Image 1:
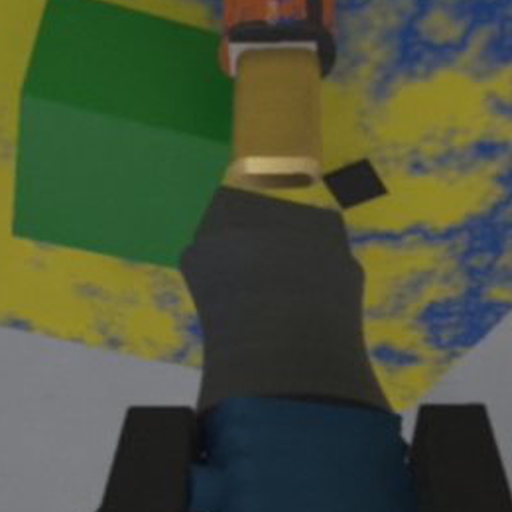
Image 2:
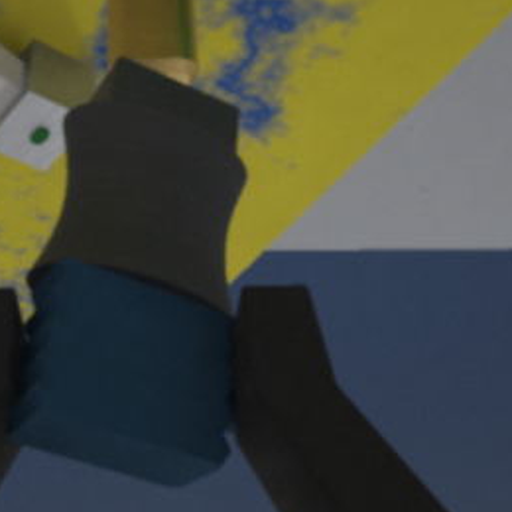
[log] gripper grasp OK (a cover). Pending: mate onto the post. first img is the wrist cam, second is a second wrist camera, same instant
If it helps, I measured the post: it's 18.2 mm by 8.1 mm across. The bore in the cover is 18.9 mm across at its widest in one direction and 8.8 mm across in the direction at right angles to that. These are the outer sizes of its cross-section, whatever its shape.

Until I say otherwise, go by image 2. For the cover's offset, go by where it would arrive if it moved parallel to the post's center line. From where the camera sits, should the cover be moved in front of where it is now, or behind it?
behind

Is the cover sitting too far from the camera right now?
No

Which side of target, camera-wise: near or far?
Near.

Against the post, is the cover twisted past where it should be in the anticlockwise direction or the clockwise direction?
clockwise

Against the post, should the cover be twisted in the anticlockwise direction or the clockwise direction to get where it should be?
anticlockwise

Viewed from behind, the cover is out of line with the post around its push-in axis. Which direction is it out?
Clockwise

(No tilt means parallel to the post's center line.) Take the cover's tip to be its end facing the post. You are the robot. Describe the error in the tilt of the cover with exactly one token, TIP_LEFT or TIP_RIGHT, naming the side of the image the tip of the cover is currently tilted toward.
TIP_RIGHT

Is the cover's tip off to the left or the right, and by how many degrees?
The right, 8°

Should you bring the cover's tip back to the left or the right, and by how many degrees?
The left, 8°

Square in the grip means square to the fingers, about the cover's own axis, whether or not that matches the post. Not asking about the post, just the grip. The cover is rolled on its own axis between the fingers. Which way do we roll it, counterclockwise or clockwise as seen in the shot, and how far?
Counterclockwise, 26°

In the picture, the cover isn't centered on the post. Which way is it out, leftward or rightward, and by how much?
Rightward, 2 mm
